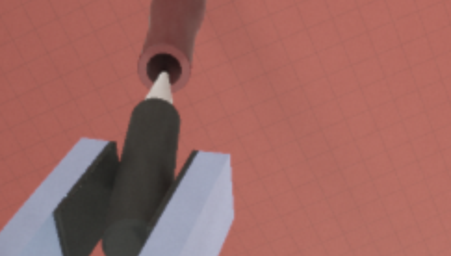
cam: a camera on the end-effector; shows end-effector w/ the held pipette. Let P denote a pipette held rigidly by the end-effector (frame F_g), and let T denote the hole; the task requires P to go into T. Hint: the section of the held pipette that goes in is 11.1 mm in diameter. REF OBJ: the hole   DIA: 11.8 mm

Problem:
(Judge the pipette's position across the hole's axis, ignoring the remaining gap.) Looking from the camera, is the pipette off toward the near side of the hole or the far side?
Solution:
Near side
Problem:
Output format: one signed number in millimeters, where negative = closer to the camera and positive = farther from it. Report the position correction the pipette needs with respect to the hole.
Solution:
2
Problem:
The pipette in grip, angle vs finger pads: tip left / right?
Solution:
Left
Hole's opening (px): (163, 69)
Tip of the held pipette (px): (164, 75)
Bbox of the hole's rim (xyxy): [146, 52, 181, 86]
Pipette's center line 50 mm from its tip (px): (149, 155)
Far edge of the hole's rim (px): (160, 86)
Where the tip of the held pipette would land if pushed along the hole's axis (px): (166, 65)
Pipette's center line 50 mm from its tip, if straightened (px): (148, 155)
